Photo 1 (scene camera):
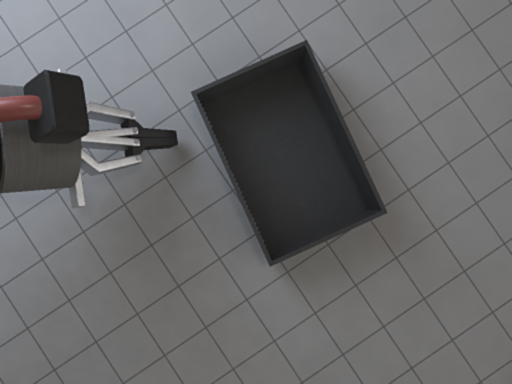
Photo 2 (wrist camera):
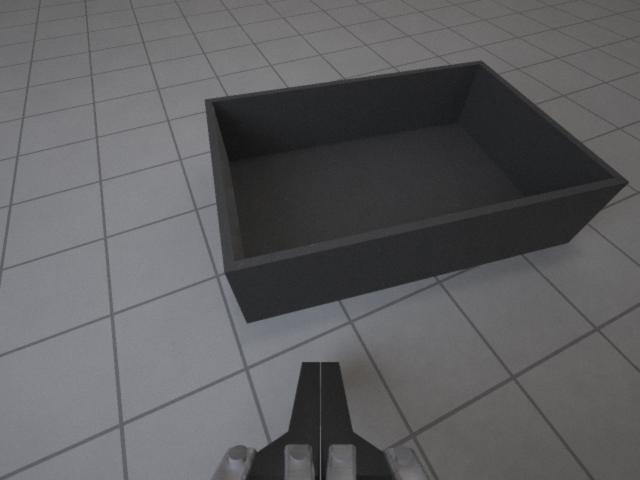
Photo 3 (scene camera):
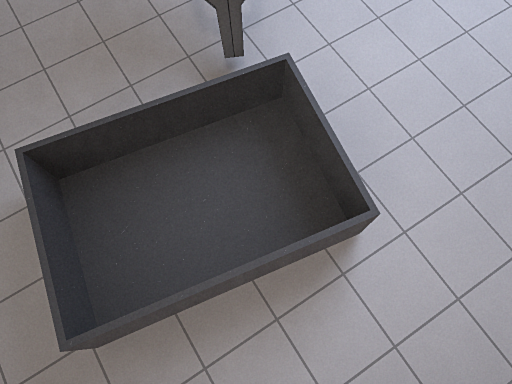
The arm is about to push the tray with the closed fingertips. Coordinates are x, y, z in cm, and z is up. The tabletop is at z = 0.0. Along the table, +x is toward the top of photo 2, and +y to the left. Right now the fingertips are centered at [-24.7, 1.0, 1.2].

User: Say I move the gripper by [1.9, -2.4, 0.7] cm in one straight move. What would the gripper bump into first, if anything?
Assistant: Nothing

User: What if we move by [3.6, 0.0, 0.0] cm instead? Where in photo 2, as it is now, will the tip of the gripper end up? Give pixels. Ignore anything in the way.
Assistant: [320, 300]

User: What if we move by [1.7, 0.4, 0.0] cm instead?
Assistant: [310, 341]
